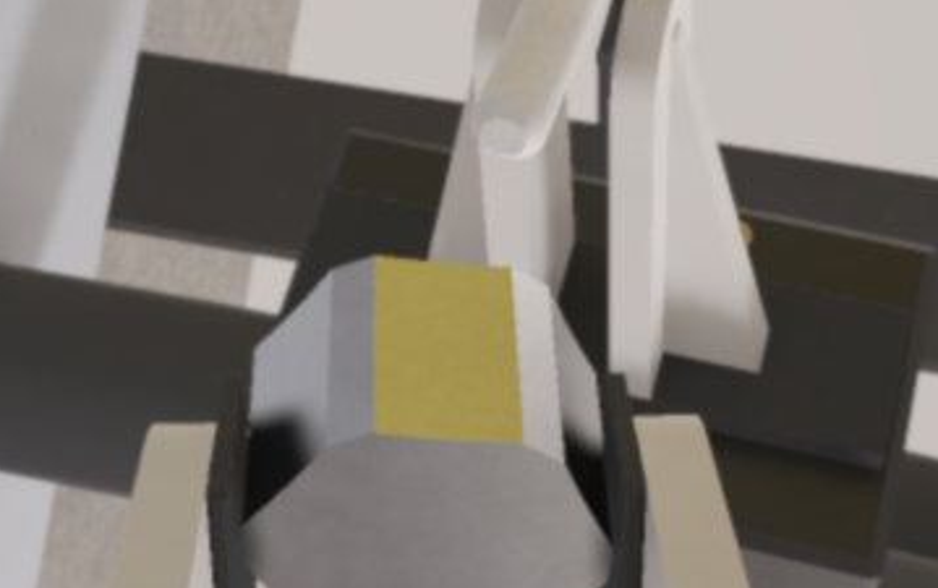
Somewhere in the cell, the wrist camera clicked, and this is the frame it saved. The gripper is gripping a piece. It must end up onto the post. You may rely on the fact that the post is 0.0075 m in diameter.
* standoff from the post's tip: 36 mm
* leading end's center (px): (423, 374)

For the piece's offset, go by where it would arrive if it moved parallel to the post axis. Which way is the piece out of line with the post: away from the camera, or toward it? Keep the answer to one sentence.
It is out of line toward the camera.

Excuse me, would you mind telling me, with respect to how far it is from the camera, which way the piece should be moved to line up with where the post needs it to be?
Farther from the camera
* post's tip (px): (503, 137)
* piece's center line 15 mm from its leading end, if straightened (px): (362, 518)

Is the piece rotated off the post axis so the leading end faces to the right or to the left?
left
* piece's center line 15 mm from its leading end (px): (426, 522)
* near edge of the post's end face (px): (510, 121)
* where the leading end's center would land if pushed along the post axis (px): (539, 99)

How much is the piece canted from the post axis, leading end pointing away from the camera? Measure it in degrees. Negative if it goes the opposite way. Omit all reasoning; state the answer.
7

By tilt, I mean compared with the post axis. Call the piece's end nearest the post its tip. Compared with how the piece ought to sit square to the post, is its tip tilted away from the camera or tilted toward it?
Away from the camera
